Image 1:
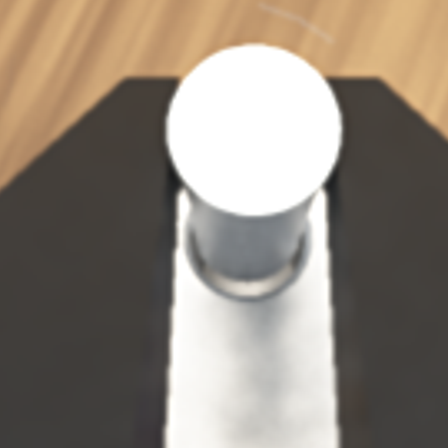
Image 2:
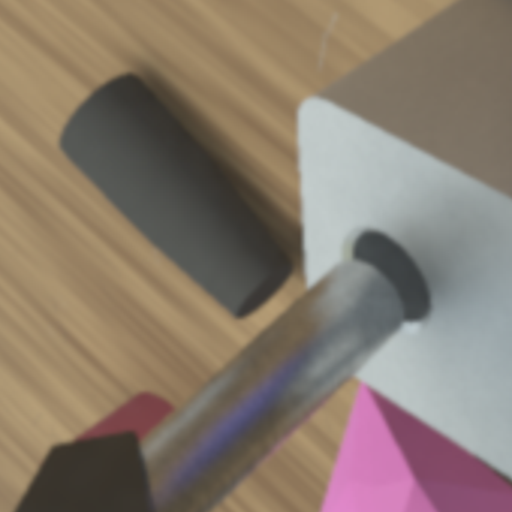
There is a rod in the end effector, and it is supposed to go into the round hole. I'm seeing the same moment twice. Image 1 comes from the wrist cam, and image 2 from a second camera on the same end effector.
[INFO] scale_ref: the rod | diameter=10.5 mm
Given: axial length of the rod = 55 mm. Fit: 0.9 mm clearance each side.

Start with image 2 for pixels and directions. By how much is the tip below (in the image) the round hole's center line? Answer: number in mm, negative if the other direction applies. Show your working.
Tip at (365, 299), round hole at (385, 281)
Gap along the axis ≈ 3.9 mm
Pushed straight in, it lands at (388, 282)
Its miss has a component of 3.0 px toward the bottom of the picture
Scale that way ≈ 8.73 px/mm
Offset = 3.0 / 8.73 = 0.3 mm
Final answer: 0.3

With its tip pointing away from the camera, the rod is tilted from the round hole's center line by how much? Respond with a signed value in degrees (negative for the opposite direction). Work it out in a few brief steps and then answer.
Tip at (365, 299)
30 mm back along its center line: (198, 455)
If it were straight, that would be at (169, 443)
The difference has a component of 13.1 px nearer to the camera
At about 3.78 px/mm, that's 13.1 / 3.78 = 3.5 mm
Its back end leans asin(3.5 / 30) = 7° that way, so its tip points further from the camera
Final answer: 7

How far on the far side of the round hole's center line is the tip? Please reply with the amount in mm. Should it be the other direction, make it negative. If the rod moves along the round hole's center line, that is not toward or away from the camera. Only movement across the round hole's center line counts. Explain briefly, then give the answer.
Image 2: tip at (365, 299), round hole at (385, 281)
Image 1: tip at (247, 231), round hole at (247, 236)
Let g be the gap along the axis, d the offset away from image 2's camera, and s the offset downward in image 2
s ≈ 0.3 mm
In image 2 it looks 3.0 mm out along the axis: 0.84 g + 0.54 d = 3.0
In image 1 it looks 0.0 mm across the axis (right is positive): -0.68 d - 0.74 s = 0.0
Solving: g = 3.8 mm, d = -0.3 mm
Final answer: -0.3

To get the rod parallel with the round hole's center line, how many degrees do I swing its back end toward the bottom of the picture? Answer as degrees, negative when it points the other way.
-5
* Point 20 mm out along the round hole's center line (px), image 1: (246, 179)
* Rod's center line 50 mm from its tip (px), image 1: (253, 143)
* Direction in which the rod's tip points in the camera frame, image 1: [-0.01, 0.22, 0.98]
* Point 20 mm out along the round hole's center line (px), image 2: (259, 373)
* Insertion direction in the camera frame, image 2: [0.75, -0.56, 0.34]
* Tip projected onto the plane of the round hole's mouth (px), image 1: (247, 241)
